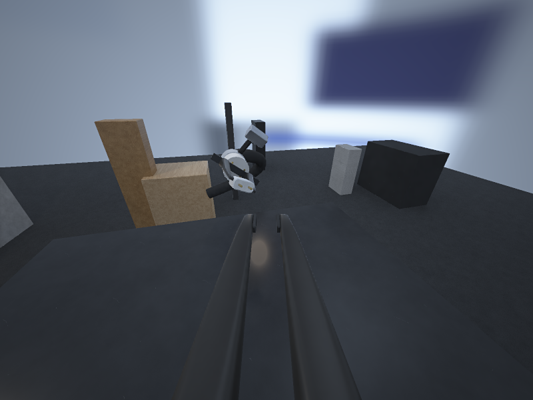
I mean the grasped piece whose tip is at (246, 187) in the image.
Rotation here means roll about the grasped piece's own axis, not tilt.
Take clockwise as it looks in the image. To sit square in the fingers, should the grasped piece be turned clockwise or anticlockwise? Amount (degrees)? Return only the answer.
Clockwise, 14°
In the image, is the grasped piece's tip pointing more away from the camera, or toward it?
Toward
